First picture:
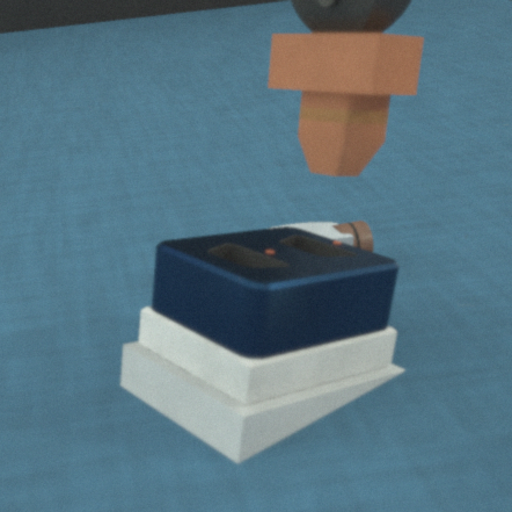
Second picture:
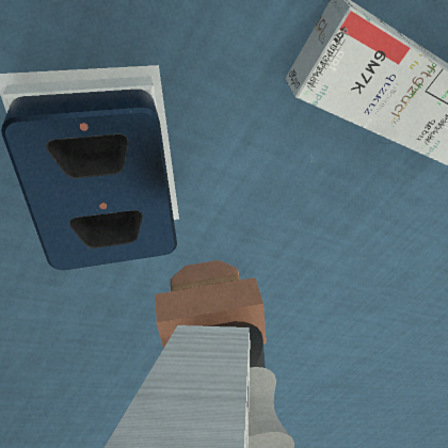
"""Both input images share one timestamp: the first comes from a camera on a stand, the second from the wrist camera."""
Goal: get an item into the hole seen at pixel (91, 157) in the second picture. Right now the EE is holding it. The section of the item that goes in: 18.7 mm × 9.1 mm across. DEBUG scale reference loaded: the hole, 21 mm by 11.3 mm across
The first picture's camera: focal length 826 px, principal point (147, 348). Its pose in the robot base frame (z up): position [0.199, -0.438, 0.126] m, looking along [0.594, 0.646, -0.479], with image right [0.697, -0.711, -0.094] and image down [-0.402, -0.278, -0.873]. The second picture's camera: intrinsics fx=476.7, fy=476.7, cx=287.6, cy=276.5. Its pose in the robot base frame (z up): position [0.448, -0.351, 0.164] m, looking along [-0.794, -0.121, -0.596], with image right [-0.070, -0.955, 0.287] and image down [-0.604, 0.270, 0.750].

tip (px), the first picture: (330, 173)
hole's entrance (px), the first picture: (313, 246)
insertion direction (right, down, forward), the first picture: [-0.07, 0.93, 0.37]
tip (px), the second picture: (203, 269)
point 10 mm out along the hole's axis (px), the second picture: (91, 172)
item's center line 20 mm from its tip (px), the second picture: (211, 315)
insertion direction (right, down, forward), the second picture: [-0.30, -0.60, 0.74]
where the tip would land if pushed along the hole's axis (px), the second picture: (190, 225)
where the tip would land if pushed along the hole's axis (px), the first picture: (313, 287)
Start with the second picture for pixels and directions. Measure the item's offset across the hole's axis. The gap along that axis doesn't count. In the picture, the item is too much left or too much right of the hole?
Too much right
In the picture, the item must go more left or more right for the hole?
More left
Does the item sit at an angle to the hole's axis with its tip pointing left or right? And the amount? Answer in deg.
right, 3.6°
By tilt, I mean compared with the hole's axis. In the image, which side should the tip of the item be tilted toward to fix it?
Left
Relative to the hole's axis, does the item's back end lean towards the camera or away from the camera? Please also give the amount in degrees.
towards, 0.2°
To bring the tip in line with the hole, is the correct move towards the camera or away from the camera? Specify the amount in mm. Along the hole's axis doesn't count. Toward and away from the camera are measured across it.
towards, 26.6 mm
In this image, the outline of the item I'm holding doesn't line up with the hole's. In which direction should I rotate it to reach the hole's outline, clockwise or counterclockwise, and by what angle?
Clockwise, 2.8°.
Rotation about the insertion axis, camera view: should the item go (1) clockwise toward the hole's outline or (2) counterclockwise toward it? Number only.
1
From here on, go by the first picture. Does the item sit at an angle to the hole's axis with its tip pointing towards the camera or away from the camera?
towards
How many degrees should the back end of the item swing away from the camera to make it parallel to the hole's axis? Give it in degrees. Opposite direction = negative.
-2.5
